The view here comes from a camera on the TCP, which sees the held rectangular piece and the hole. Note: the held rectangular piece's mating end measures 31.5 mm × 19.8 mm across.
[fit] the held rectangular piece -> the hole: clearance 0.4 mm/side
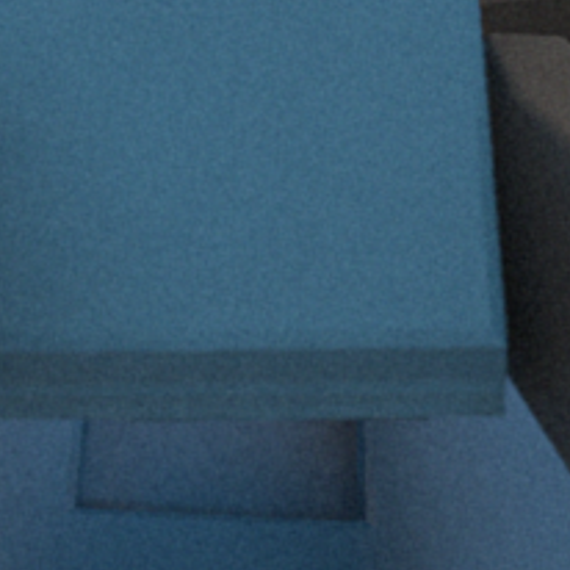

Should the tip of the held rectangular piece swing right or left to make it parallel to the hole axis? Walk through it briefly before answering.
Tip at (274, 331)
50 mm back along its center line: (214, 89)
If it were straight, that would be at (301, 60)
The difference has a component of 84.7 px left
At about 12.1 px/mm, that's 84.7 / 12.1 = 7.0 mm
Its upper end leans asin(7.0 / 50) = 8° that way, so its tip points right
So: Left
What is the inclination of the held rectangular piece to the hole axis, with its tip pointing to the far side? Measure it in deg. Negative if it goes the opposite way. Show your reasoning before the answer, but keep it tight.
If it were straight, the held rectangular piece would be seen about 26° from end-on
It's seen about 23° from end-on
Its upper end leans 26 - 23 = 3° to the near side, so its tip points to the far side
So: 3
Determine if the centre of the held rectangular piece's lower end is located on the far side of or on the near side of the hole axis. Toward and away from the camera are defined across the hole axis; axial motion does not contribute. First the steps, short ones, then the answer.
Tip at (274, 331), hole at (223, 419)
Gap along the axis ≈ 18.6 mm
Pushed straight in, it lands at (267, 404)
Its miss has a component of 19.2 px to the far side
Scale that way ≈ 8.52 px/mm
Offset = 19.2 / 8.52 = 2.3 mm
So: Far side
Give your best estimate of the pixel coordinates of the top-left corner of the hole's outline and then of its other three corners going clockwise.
(90, 328), (363, 341), (367, 518), (73, 504)
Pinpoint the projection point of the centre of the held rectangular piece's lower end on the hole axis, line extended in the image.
(227, 347)
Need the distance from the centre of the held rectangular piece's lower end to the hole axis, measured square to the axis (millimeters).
5.4
